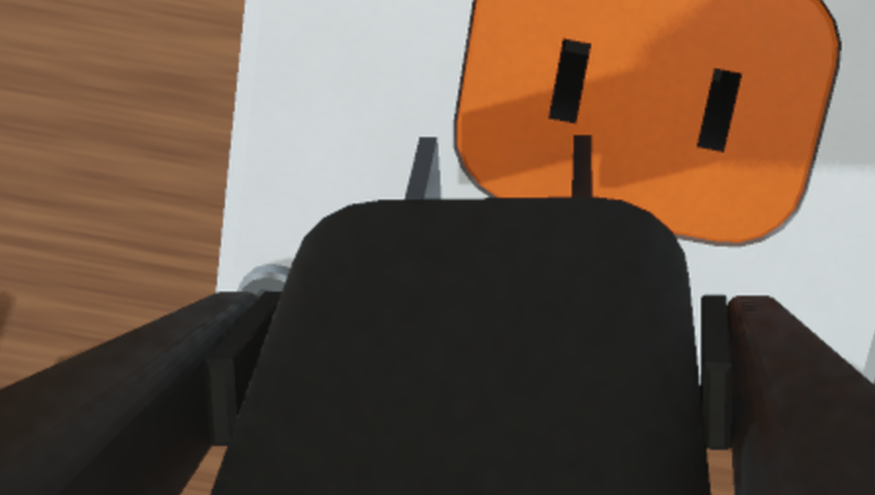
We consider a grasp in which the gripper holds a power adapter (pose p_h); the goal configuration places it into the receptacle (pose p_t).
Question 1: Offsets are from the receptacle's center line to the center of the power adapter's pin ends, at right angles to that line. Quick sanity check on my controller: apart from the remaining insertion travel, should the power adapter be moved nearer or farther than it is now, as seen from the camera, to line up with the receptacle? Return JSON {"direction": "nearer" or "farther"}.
{"direction": "nearer"}
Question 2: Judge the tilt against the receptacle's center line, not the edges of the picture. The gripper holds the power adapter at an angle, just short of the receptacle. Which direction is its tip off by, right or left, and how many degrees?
Left, 4 degrees
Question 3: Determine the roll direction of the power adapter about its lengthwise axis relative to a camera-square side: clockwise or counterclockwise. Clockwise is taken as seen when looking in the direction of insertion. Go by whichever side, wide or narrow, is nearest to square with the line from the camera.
counterclockwise
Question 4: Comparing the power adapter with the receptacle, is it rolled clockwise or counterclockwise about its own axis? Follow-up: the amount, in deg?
counterclockwise, 11°
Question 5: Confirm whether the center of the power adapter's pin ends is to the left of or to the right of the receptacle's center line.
left
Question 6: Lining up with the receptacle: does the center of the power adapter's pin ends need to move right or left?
right
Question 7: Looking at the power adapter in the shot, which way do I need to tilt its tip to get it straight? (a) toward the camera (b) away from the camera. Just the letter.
b
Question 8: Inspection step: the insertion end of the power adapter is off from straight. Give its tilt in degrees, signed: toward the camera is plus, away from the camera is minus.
4°
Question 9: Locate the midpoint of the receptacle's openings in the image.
[644, 96]
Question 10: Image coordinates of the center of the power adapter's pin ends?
[507, 168]
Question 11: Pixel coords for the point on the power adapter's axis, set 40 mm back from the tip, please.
[472, 459]
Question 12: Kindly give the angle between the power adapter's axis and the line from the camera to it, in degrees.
27°
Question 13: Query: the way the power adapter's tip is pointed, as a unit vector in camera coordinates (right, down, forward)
[-0.05, -0.45, 0.89]
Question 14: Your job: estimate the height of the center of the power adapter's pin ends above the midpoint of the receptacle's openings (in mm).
1.8 mm
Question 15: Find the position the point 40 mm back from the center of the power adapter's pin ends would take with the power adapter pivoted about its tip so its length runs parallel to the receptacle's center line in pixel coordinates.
[436, 418]
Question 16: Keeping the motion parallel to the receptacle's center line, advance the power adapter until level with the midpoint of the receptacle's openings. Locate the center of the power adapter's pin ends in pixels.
[509, 160]
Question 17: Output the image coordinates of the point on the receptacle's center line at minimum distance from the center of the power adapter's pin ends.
[644, 103]
